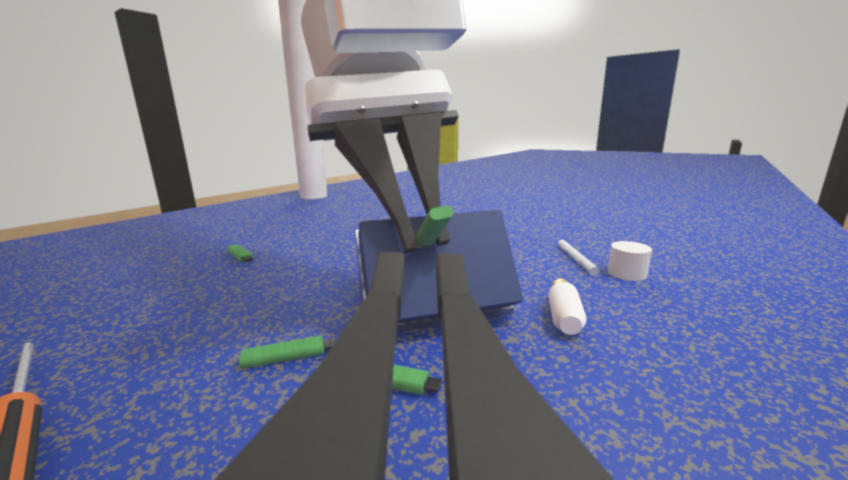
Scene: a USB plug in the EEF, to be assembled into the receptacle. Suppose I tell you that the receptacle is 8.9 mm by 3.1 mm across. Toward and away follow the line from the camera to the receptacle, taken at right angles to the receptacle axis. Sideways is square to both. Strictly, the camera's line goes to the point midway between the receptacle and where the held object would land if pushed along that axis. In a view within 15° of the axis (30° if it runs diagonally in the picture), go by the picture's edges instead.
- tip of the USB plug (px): (422, 244)
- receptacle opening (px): (422, 244)
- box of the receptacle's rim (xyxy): [414, 241, 429, 247]
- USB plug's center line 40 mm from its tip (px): (437, 219)
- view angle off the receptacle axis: 21.8°
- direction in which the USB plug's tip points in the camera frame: [-0.20, 0.33, 0.92]
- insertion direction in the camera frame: [-0.20, 0.33, 0.92]
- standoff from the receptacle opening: 0.02 cm
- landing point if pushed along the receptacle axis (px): (421, 244)
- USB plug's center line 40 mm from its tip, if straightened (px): (437, 219)
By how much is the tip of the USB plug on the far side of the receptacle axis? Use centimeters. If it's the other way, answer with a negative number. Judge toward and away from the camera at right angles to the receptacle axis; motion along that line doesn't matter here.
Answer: -0.01
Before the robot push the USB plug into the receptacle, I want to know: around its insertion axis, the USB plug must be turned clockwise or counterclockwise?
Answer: Clockwise
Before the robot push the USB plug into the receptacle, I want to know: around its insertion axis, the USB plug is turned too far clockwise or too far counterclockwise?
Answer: Too far counterclockwise
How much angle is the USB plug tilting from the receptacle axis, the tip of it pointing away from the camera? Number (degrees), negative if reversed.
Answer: 0.0
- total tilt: 0.0°
